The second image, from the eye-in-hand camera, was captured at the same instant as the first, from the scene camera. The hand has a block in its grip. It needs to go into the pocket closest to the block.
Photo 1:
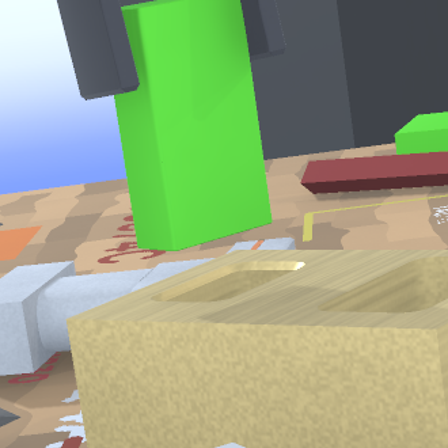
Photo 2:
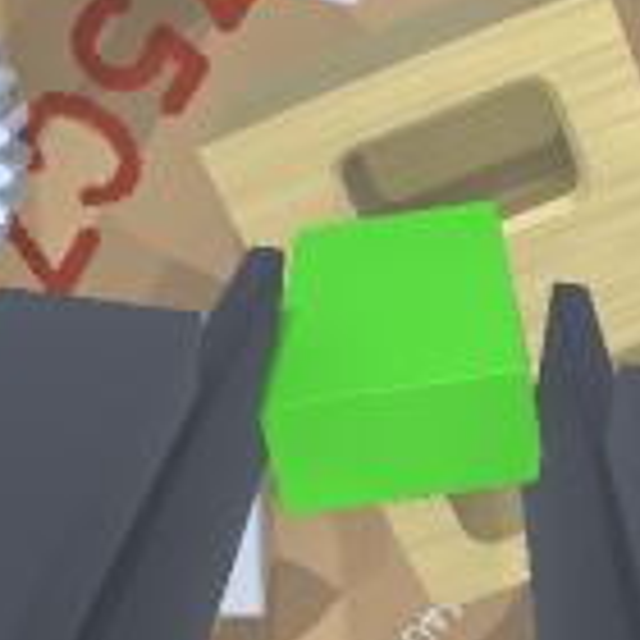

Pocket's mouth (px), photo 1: [229, 280]
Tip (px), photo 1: [205, 235]
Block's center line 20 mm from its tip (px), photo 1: [189, 122]
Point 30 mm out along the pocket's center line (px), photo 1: [205, 116]
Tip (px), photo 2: [403, 259]
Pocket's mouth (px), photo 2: [460, 178]
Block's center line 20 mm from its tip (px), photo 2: [403, 336]
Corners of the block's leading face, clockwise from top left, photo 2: [295, 230], [496, 198], [509, 288], [313, 318]
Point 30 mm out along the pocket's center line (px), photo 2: [474, 277]
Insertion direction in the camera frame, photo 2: [-0.06, -0.37, 0.93]
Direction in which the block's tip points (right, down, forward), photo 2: [-0.06, -0.37, 0.93]
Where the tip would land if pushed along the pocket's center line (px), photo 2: [403, 226]
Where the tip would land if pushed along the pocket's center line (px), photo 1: [214, 293]
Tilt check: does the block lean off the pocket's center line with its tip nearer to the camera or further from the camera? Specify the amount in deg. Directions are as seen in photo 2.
0°
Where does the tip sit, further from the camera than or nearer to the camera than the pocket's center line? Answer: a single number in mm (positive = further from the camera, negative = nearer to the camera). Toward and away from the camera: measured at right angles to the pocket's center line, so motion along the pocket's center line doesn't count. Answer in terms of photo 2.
5.7
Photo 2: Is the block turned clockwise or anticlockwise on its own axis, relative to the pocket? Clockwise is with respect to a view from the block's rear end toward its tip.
Clockwise
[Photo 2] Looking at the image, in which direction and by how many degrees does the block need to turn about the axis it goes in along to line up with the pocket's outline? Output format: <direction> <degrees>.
counterclockwise 14
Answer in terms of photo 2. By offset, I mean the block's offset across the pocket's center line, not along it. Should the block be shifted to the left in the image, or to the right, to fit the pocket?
It should be shifted to the right.
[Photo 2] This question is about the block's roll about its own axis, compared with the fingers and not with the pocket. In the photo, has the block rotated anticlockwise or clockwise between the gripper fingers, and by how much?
It has rotated 16° anticlockwise between the fingers.
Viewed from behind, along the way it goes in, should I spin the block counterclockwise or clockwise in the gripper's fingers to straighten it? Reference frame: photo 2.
clockwise
